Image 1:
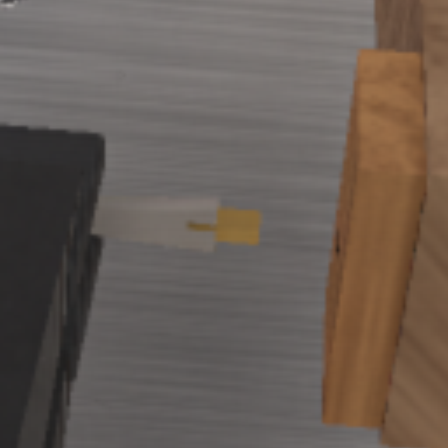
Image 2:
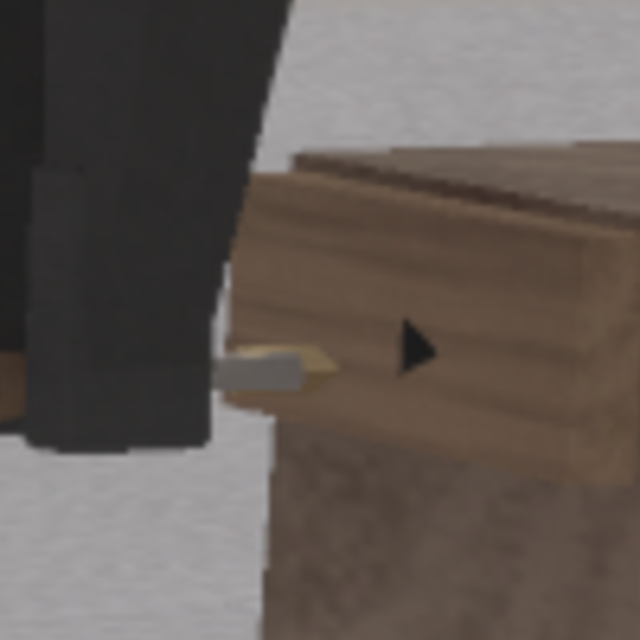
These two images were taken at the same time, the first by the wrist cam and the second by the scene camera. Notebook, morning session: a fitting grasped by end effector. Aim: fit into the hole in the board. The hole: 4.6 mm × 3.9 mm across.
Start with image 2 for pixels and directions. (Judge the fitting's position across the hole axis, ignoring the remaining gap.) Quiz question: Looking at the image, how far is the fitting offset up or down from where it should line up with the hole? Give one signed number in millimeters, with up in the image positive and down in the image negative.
-1.2 mm

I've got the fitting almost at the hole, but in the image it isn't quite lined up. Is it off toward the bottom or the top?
bottom

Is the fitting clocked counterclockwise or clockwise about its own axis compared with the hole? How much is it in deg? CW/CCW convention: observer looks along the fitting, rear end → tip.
Hard to tell from this view: probably between 2° clockwise and 29° counterclockwise. A closer look or another angle would help.
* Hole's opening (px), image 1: (338, 243)
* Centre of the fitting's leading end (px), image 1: (259, 229)
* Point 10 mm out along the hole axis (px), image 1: (245, 235)
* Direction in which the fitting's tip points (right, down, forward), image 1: [1.00, 0.09, 0.00]
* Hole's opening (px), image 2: (413, 348)
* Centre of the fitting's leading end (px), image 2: (324, 368)
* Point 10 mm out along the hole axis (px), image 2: (310, 353)
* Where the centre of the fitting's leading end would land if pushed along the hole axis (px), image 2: (413, 364)
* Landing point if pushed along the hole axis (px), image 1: (338, 236)
